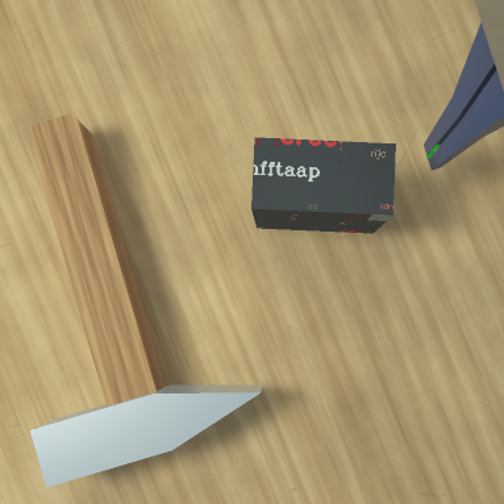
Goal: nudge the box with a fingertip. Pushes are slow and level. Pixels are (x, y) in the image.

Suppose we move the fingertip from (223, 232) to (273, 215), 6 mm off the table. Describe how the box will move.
It slides along with almost no turn.
